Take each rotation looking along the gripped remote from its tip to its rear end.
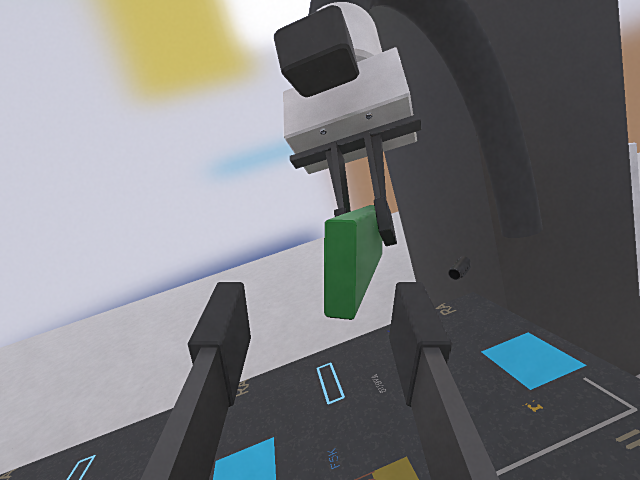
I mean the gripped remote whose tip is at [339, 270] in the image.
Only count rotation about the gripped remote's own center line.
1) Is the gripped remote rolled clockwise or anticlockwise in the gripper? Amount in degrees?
Clockwise, 15°
